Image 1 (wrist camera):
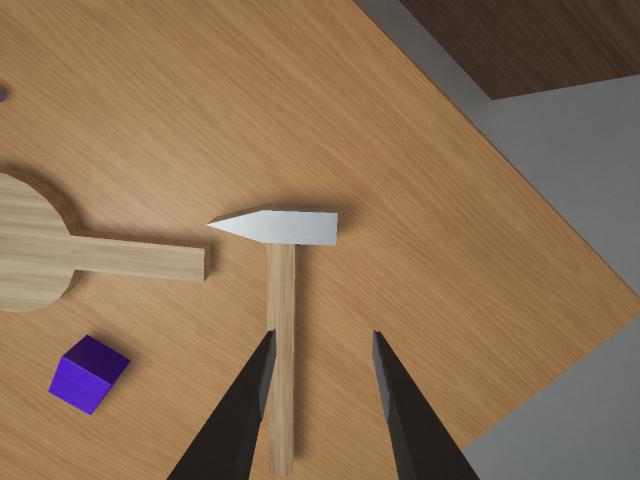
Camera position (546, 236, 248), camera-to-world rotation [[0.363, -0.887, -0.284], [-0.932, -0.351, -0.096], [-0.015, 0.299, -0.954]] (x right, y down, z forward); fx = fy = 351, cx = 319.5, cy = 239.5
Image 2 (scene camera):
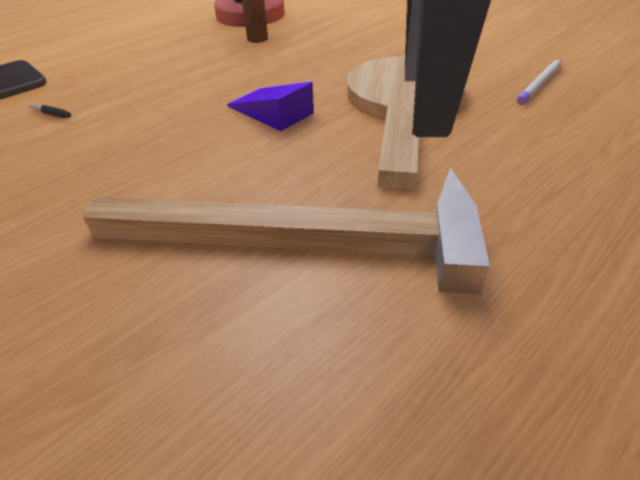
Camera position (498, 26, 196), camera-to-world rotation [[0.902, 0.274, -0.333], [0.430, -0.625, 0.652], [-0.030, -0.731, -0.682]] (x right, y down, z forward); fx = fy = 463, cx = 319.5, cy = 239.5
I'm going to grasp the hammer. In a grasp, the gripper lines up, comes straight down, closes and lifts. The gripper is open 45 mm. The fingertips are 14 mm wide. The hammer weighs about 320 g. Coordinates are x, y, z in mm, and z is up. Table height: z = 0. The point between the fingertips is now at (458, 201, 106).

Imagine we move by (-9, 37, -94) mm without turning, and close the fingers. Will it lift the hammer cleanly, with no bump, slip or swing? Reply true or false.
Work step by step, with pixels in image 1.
Open fingertips: (240, 260) and (302, 260)
Their height above the table: 12 mm
Way in: clear.
The fingers overlap it by 5 mm from their tips.
Width at the pads: 21 mm
Once gripped, the pads press on it head-on.
Weight: about 320 g
Center of mass: (285, 245), 11 mm horizontally from the middle of where it's gripped
The pads can hold that.
Answer: true

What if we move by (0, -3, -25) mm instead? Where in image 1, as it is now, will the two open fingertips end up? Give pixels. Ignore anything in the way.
(288, 316) and (372, 317)

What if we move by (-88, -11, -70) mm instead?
(263, 387) and (324, 388)

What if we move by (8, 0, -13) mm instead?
(284, 313) and (375, 314)

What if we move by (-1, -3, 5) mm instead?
(280, 350) and (378, 351)
